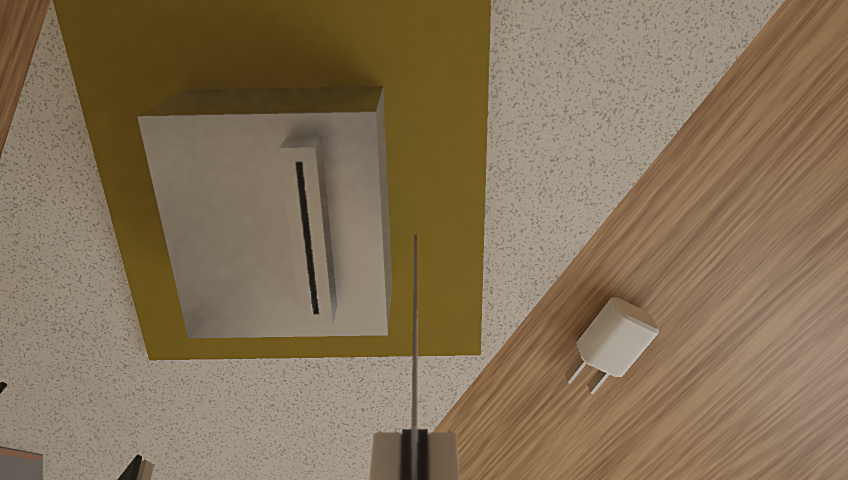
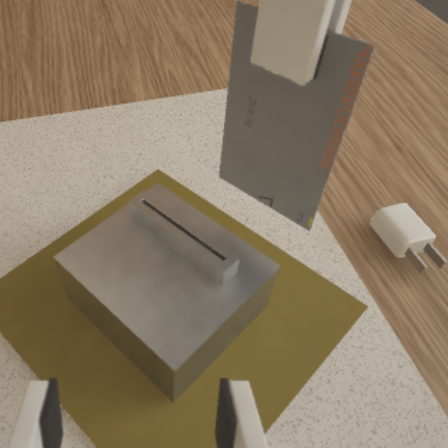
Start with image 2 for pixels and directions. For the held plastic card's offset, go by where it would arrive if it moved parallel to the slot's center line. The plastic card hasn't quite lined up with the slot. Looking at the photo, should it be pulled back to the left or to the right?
It should be pulled back to the left.
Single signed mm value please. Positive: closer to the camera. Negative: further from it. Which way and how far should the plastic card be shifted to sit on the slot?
17
